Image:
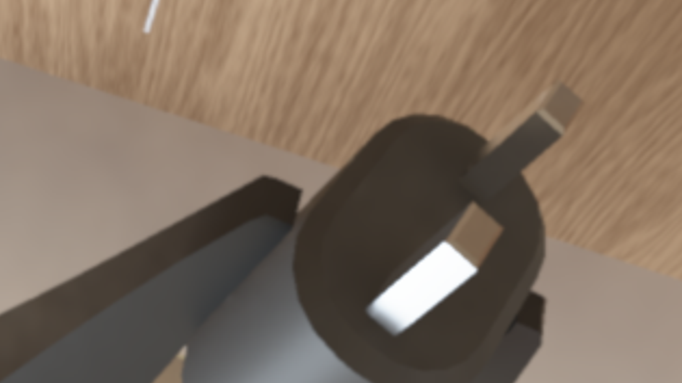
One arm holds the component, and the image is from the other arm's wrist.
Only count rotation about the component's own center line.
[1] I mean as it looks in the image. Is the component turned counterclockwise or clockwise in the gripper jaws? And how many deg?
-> 21° clockwise
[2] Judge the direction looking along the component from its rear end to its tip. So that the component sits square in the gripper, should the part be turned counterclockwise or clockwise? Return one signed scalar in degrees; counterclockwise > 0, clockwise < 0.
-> -21
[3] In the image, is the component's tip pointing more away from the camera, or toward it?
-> toward
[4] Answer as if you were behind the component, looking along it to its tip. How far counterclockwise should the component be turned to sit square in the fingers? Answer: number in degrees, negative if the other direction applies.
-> -21
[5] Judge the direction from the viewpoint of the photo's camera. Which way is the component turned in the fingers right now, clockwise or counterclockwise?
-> clockwise
